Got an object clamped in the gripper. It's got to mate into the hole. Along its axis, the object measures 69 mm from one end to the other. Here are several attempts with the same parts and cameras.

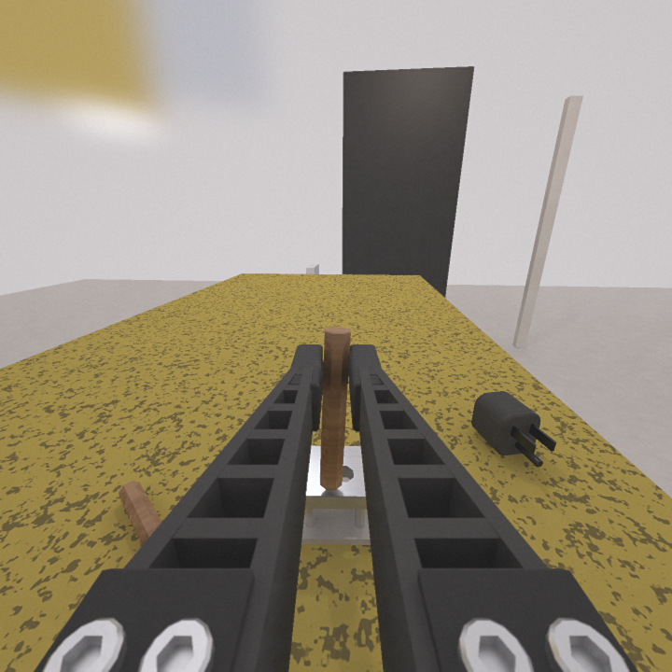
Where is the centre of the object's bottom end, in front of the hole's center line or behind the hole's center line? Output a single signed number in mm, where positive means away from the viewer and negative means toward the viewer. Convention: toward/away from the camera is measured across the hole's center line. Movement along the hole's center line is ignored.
-9

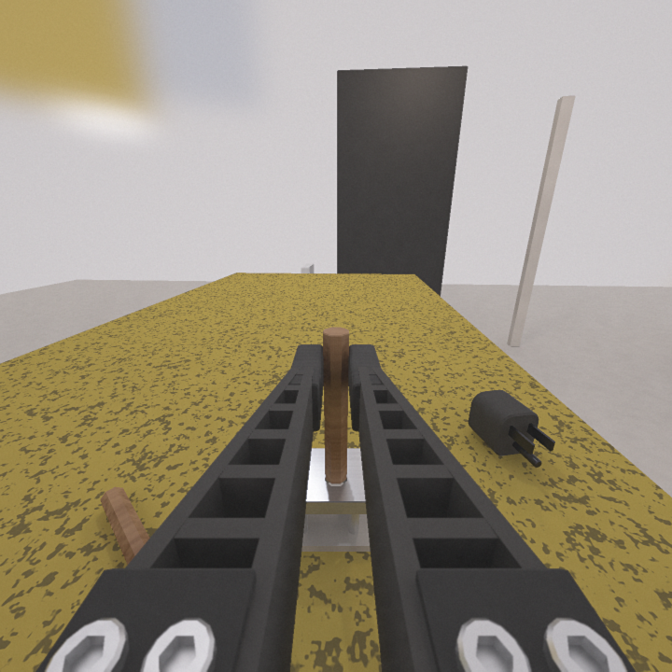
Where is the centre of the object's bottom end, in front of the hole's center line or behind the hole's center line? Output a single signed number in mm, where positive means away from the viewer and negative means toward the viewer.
0

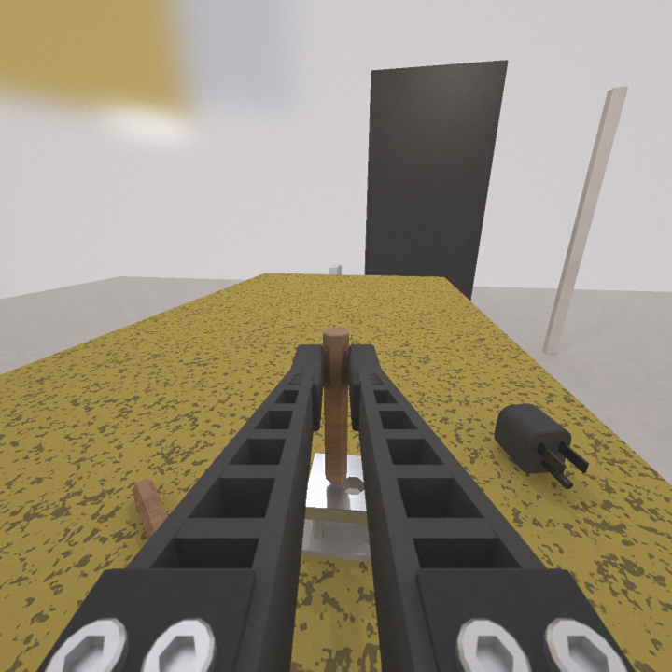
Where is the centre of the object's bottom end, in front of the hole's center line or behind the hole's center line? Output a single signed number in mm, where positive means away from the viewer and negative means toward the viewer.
1

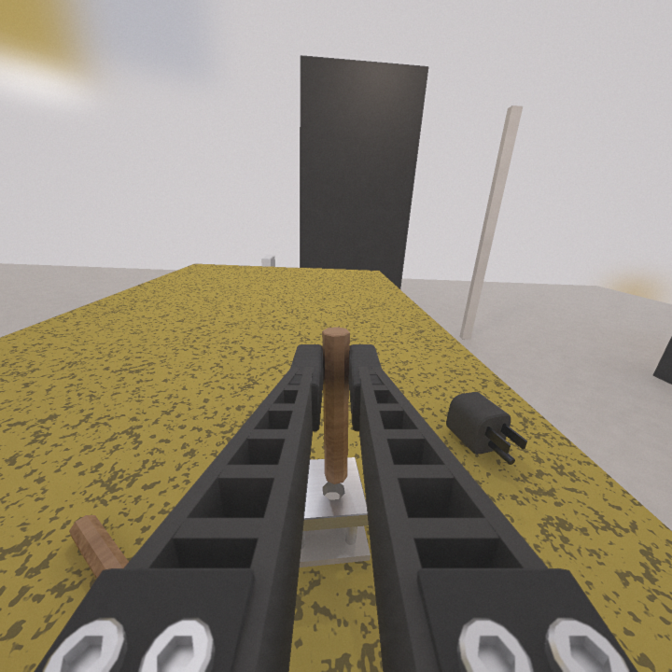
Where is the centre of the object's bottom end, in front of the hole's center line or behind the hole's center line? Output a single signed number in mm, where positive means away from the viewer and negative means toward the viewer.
2

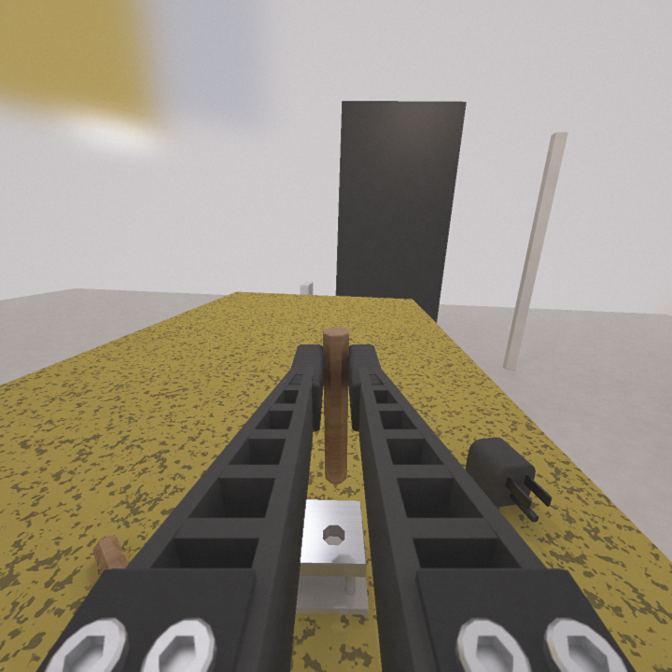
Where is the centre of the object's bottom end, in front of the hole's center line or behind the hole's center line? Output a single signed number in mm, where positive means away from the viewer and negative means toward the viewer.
8

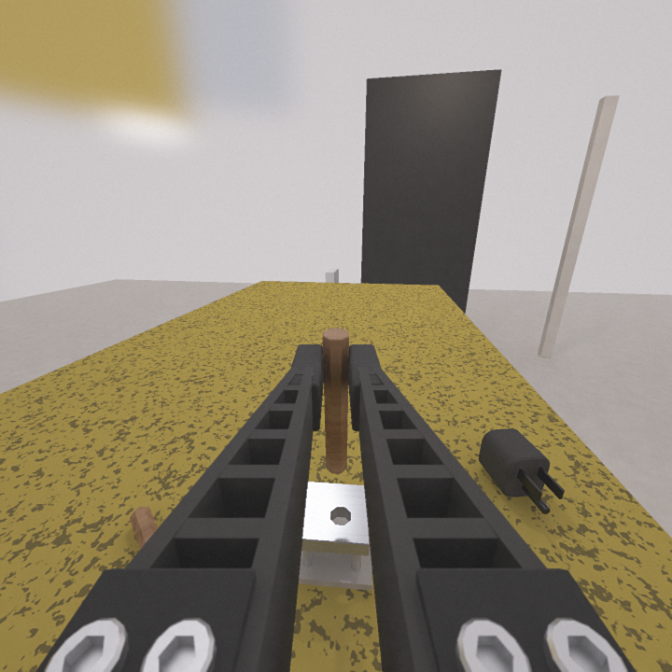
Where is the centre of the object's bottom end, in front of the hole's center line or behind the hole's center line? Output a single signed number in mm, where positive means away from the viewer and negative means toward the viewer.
6

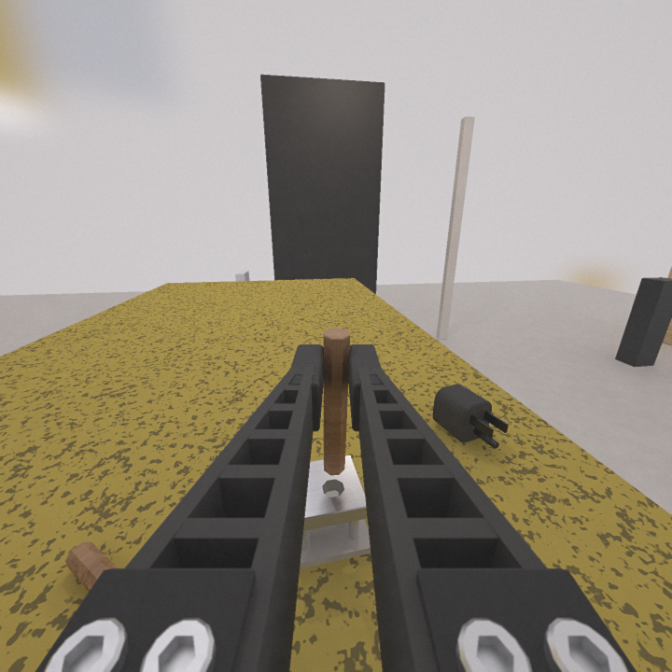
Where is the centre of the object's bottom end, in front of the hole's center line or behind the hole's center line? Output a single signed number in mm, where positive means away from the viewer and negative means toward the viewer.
4

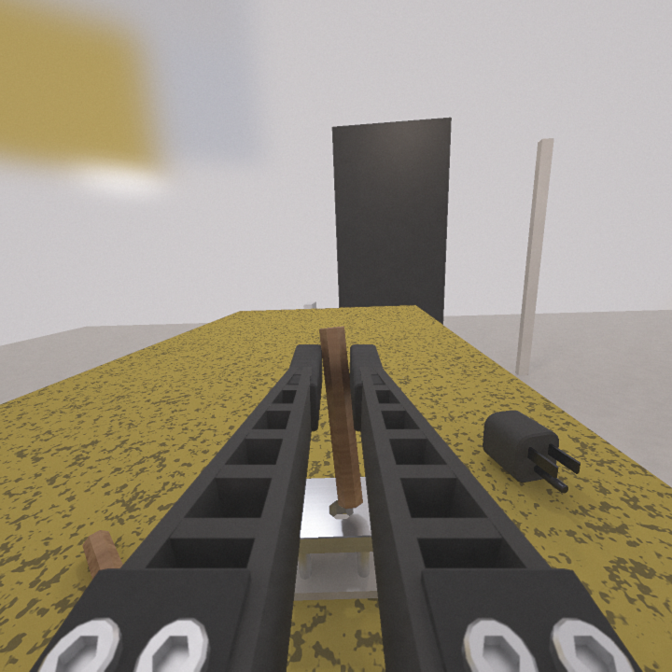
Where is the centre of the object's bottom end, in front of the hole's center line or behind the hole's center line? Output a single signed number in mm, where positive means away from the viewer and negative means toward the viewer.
-3
